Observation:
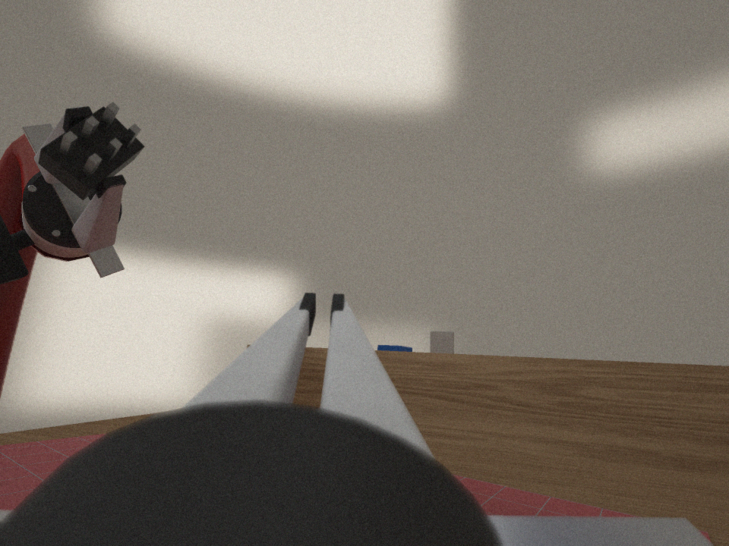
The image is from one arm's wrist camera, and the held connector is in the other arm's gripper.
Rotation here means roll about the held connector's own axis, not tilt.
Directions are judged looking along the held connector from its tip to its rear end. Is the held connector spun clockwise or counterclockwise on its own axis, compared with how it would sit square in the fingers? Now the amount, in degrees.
counterclockwise, 25°
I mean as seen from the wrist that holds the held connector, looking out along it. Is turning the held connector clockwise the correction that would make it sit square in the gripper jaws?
no
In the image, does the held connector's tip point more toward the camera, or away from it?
toward
